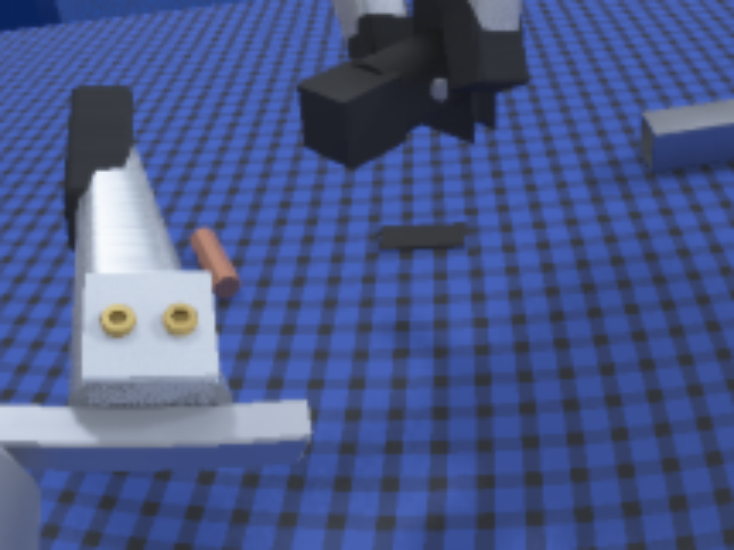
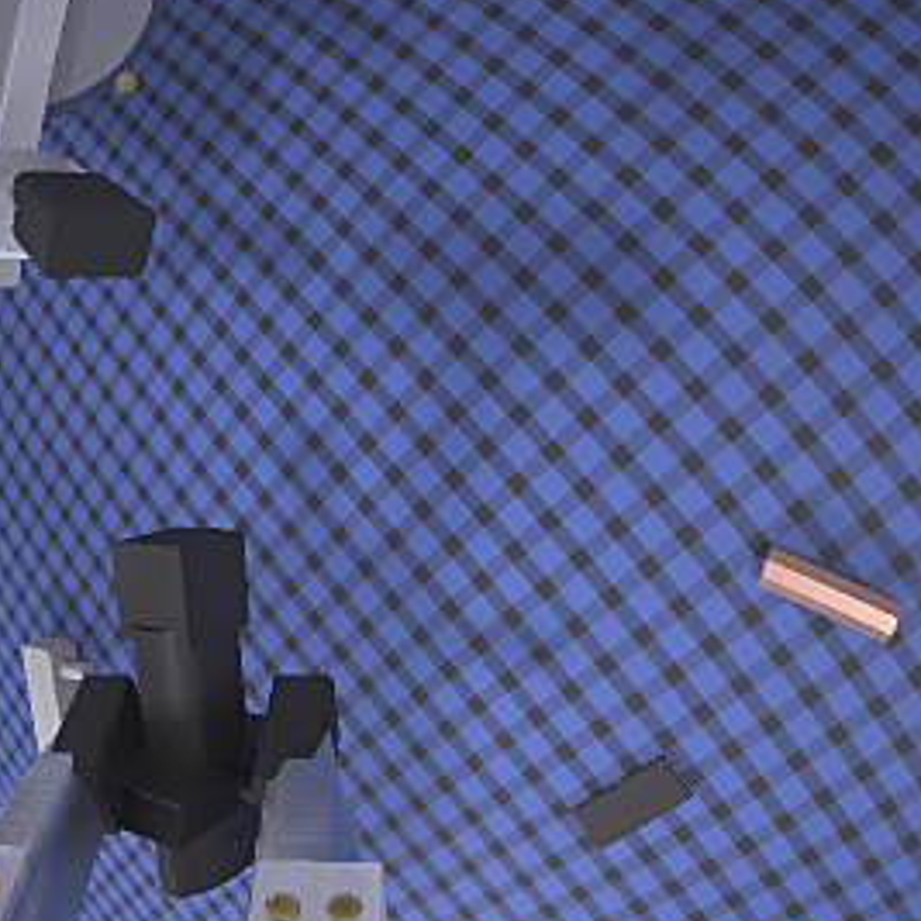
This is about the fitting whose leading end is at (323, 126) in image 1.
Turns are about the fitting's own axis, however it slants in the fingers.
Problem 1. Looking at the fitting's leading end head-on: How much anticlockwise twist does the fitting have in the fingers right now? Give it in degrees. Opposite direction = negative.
-26

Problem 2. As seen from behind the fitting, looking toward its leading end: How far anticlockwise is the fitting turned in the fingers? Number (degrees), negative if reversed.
+26
